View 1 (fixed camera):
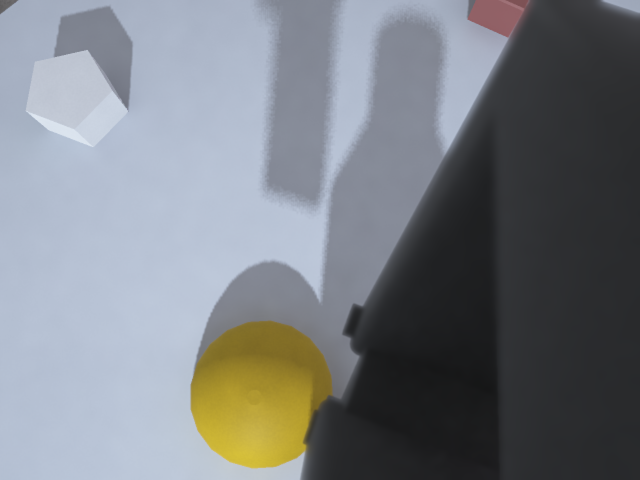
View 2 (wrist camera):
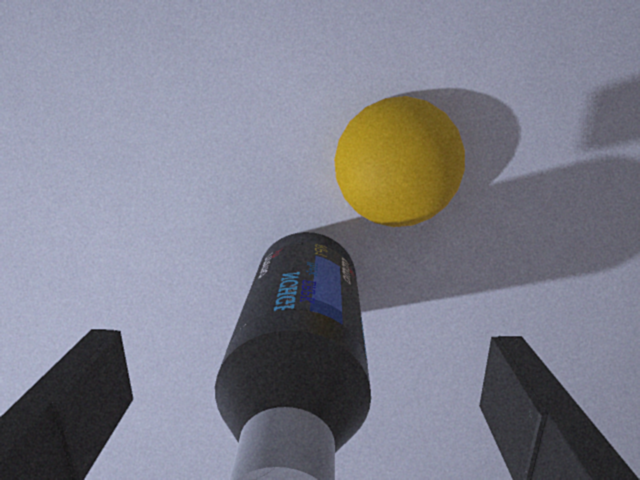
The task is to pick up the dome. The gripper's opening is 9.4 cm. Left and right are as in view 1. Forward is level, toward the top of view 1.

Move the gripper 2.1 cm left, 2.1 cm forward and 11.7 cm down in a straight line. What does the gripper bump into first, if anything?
The dome
